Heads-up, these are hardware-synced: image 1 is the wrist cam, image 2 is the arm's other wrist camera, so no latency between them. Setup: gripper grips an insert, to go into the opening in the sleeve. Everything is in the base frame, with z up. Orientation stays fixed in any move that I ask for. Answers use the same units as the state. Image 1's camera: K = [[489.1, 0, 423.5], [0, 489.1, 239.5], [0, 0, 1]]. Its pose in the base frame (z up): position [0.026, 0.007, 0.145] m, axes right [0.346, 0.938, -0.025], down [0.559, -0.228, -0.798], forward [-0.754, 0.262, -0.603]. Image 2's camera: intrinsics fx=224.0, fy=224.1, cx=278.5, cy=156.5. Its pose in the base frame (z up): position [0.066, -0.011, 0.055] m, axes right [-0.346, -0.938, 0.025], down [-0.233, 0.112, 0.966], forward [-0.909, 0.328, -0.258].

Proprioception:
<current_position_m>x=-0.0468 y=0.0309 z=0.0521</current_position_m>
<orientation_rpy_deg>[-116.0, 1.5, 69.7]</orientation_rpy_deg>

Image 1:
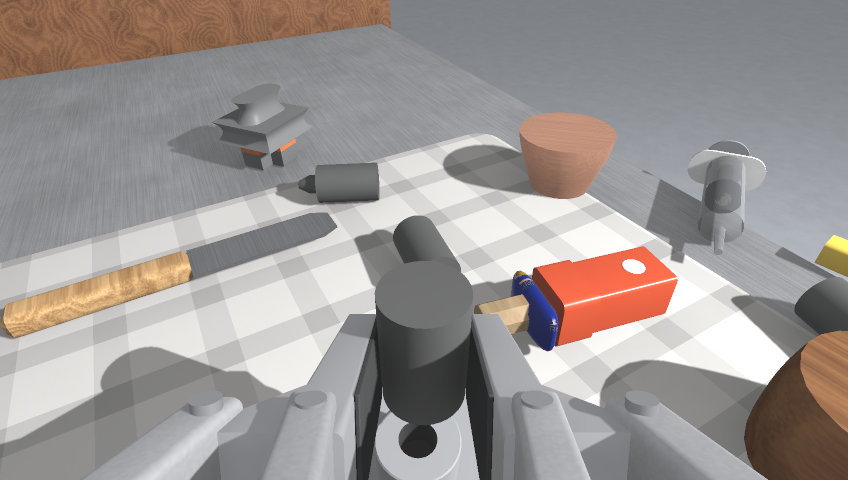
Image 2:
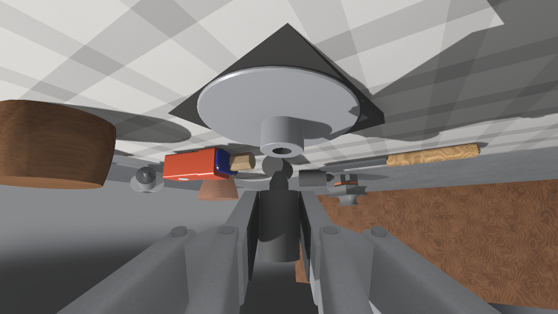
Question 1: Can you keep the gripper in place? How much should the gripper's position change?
x=0.0000 y=0.0000 z=0.0000
